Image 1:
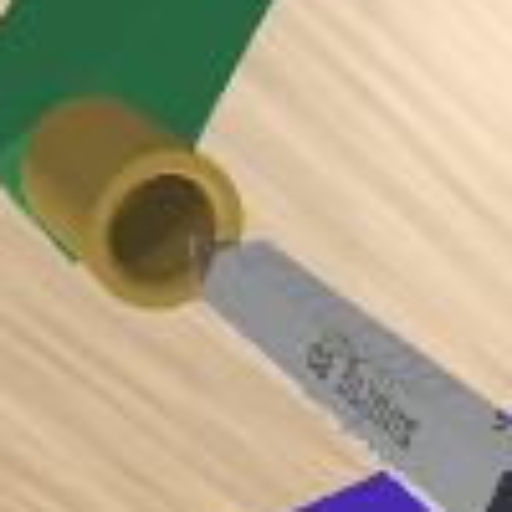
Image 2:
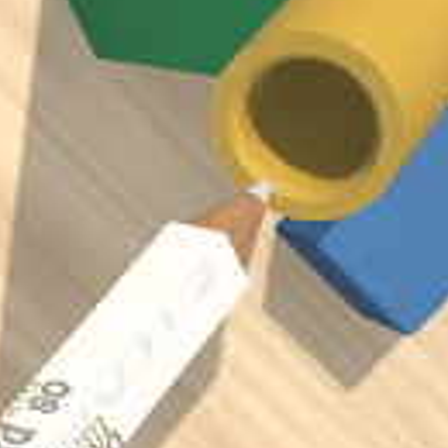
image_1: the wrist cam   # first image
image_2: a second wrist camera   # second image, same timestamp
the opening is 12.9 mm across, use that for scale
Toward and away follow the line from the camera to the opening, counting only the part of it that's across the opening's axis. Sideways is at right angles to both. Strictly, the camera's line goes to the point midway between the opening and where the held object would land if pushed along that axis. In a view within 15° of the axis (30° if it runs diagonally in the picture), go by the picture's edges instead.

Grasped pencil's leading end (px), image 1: [191, 242]
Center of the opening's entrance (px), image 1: [167, 231]
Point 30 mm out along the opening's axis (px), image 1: [276, 320]
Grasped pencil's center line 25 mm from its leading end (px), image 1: [288, 320]
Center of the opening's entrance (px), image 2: [303, 130]
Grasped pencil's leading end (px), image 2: [266, 186]
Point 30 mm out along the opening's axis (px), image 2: [156, 306]
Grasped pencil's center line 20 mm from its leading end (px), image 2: [166, 306]
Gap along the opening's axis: 8.1 mm
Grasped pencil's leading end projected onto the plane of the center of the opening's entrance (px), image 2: [302, 142]
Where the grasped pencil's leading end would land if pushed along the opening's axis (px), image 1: [165, 221]

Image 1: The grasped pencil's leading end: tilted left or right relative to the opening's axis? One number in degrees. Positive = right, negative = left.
0

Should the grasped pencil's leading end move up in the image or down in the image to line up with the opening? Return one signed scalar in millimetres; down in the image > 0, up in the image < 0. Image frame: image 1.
1.2

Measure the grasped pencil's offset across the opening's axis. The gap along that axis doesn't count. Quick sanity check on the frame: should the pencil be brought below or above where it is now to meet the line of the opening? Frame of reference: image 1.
Below
